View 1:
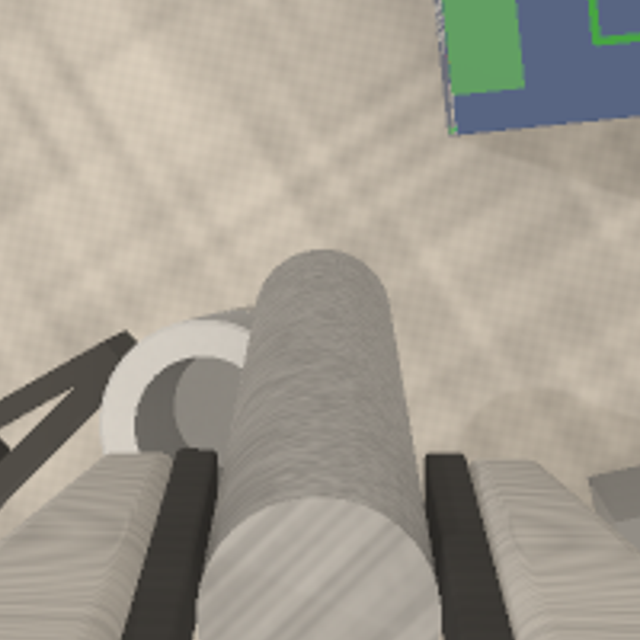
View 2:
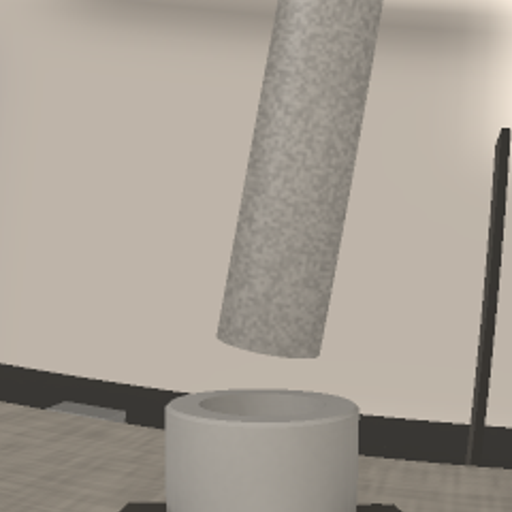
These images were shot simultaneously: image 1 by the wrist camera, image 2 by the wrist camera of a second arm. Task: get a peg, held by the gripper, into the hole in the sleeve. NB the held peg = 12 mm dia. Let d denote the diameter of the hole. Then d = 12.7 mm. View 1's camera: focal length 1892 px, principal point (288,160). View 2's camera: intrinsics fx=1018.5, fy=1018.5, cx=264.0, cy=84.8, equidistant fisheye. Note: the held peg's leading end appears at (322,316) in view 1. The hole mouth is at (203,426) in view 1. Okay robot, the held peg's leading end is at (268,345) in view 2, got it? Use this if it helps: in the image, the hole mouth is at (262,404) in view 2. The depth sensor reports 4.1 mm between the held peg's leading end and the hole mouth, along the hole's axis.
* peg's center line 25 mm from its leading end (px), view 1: (321,382)
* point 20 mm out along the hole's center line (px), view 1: (165,450)
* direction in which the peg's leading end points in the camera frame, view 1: [0.02, -0.11, 0.99]
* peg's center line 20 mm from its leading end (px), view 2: (299,173)
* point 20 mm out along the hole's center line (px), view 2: (263,205)
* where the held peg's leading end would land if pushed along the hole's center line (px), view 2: (267,380)
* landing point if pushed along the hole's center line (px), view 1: (326,314)
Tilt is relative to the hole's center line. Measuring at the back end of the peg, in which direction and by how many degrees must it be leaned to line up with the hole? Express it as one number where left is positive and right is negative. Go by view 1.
+4.8°
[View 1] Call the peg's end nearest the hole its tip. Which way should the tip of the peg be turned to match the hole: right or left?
Right
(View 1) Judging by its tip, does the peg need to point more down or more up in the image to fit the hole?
down
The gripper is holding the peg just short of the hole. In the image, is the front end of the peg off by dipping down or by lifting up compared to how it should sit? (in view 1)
up
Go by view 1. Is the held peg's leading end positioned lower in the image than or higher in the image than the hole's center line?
higher
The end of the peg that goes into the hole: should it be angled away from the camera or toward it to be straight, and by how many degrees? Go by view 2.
Toward the camera, 3.0°
